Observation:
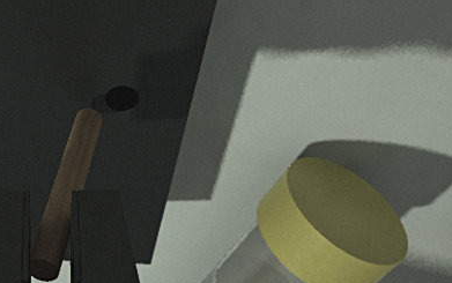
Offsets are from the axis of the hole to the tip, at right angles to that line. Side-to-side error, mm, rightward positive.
-6 mm
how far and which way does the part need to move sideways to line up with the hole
6 mm right
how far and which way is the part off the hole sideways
6 mm left
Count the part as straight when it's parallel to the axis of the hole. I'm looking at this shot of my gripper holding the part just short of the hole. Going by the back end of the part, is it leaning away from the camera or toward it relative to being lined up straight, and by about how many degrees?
Toward the camera, 4°
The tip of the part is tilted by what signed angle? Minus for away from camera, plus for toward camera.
-4°
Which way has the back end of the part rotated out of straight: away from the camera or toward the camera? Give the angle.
Toward the camera, 4°
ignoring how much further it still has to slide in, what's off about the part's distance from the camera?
it's too far
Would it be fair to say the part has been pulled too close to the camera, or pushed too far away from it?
pushed
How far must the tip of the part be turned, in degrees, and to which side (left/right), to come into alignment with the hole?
13 degrees, left
